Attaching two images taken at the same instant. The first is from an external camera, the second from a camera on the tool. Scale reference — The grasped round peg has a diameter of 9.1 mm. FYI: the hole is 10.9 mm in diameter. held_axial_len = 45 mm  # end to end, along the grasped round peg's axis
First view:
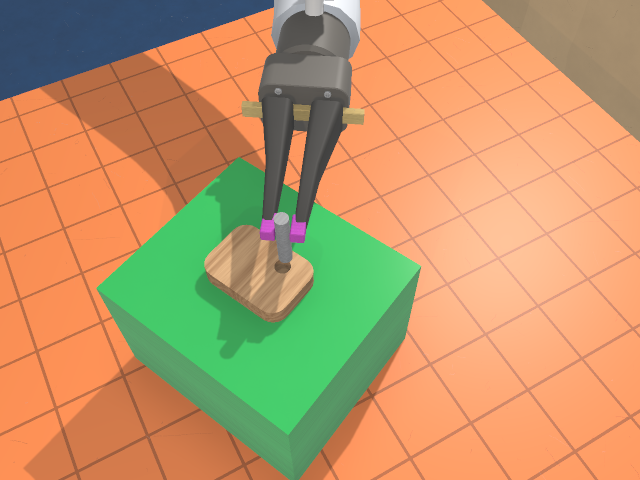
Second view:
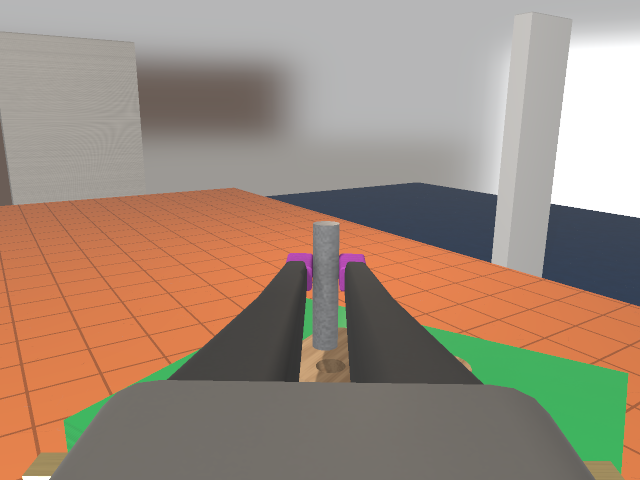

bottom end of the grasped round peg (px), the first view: [285, 256]
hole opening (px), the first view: [282, 266]
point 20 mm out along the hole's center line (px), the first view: [280, 249]
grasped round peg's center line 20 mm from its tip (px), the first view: [283, 240]
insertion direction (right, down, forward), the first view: [0.01, 0.56, 0.83]
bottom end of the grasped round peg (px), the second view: [325, 345]
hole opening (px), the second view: [330, 365]
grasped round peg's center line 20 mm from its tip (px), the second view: [325, 292]
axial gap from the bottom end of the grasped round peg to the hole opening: 9 mm
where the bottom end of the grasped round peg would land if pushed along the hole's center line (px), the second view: [324, 368]
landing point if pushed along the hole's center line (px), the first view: [286, 264]

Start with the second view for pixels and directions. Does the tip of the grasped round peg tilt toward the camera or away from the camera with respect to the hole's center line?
toward

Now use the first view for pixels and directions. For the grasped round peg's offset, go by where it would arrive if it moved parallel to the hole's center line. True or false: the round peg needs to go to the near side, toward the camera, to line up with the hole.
True

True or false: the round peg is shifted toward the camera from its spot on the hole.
False

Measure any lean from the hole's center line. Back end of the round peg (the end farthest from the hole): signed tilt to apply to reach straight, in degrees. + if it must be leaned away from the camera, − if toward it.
2.4°

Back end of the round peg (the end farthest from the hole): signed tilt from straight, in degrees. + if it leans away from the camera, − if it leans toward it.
-2.4°
